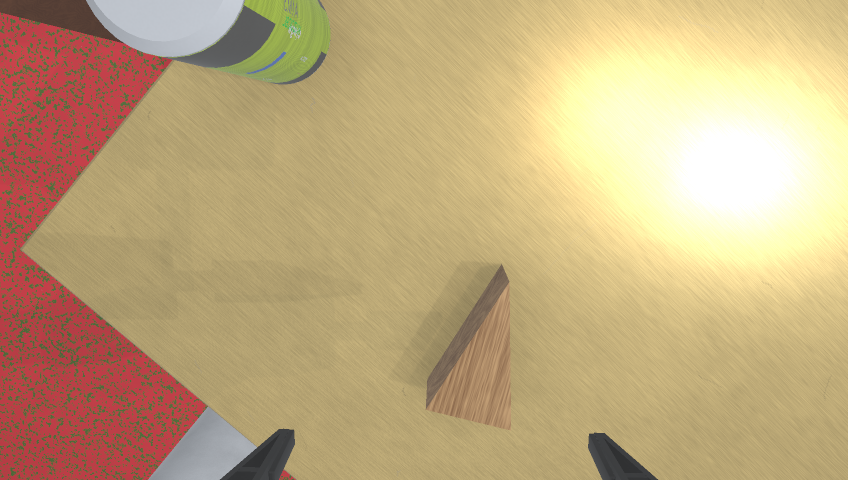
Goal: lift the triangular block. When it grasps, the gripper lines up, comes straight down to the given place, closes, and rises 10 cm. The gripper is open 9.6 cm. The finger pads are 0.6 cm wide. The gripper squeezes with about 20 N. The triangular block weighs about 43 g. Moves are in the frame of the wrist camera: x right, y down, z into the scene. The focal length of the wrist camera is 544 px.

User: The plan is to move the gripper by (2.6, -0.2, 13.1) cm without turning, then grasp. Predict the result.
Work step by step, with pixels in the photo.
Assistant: Open fingertips: (395, 350) and (564, 352)
Their height above the table: 1.6 cm
Way in: clear.
The fingers overlap it by 2.0 cm from their tips.
Width at the pads: 3.1 cm
Once gripped, the pads press on it about 15° from head-on.
Weight: about 43 g
Center of mass: (479, 361), 0.5 cm horizontally from the middle of where it's gripped
The pads can hold that.
Answer: It's held firmly, and lifts cleanly.

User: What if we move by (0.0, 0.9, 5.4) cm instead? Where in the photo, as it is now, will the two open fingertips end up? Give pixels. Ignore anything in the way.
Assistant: (324, 411) and (549, 414)

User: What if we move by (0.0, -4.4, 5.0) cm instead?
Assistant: (322, 289) and (551, 290)

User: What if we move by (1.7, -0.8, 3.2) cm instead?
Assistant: (357, 385) and (606, 387)

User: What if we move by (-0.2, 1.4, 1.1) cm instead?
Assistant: (297, 465) and (573, 469)

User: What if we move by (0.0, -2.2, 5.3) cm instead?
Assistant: (324, 339) and (550, 341)

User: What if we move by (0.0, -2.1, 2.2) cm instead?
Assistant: (309, 358) and (569, 361)

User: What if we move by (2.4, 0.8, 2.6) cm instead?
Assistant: (375, 433) and (633, 436)
